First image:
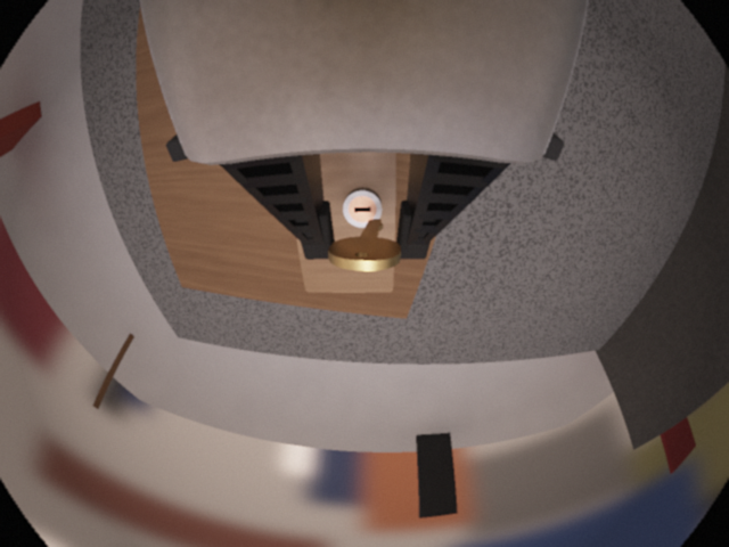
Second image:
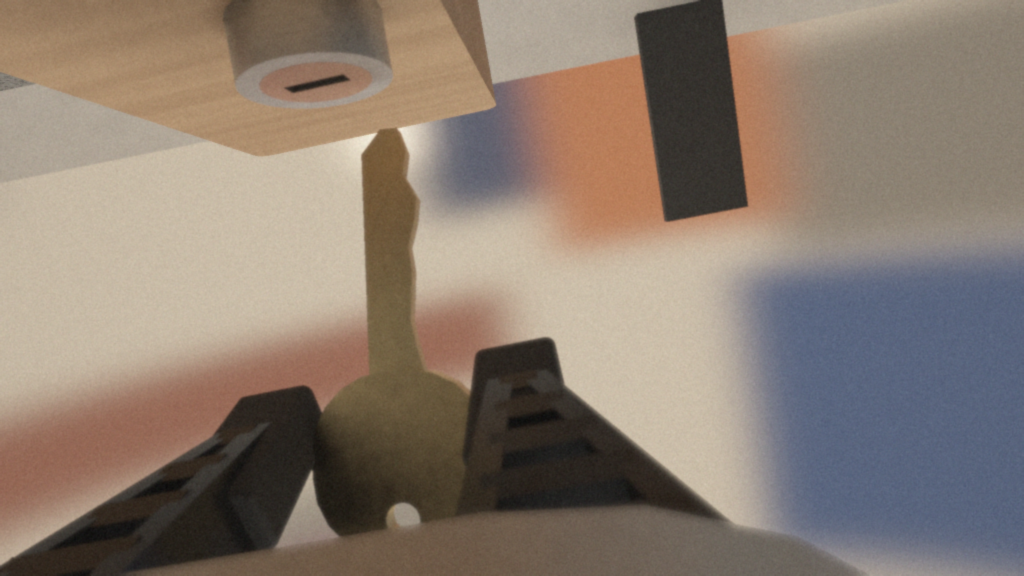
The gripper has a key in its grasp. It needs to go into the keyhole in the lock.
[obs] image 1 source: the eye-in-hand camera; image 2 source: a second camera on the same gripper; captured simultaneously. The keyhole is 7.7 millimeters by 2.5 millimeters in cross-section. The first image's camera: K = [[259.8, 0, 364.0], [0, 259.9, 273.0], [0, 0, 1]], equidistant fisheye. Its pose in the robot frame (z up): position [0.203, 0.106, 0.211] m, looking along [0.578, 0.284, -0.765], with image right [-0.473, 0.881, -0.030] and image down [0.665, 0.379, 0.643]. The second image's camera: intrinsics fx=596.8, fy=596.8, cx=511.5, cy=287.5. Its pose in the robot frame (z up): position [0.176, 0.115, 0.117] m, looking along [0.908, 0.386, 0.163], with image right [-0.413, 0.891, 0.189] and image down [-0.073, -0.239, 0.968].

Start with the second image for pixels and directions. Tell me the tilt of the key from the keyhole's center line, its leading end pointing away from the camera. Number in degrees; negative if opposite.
4

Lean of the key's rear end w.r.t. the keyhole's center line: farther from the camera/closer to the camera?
closer
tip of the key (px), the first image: (377, 220)
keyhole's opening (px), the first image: (362, 209)
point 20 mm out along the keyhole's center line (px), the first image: (360, 224)
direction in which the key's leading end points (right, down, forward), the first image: [0.14, -0.42, 0.90]
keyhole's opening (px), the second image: (317, 83)
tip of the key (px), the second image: (390, 131)
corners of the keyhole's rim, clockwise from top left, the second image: (282, 87), (343, 73), (351, 79), (292, 93)
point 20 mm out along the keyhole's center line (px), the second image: (346, 246)
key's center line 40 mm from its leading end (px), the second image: (404, 455)
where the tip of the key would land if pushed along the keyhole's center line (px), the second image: (381, 79)
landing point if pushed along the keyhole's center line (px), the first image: (377, 216)
